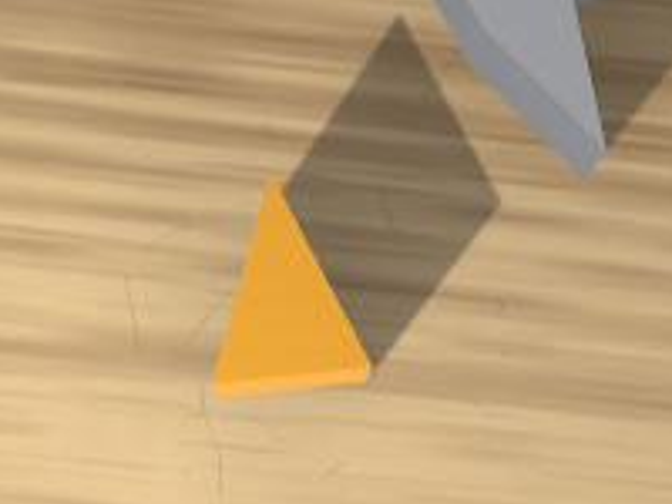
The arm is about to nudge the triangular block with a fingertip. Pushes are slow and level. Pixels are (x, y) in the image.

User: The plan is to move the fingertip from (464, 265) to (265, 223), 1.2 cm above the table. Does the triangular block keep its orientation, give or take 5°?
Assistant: No.
